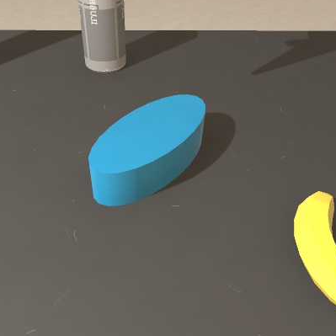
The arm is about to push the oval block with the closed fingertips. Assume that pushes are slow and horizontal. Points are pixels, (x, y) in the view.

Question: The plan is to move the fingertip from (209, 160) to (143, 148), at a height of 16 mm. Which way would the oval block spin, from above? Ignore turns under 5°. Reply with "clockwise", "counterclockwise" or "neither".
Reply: neither
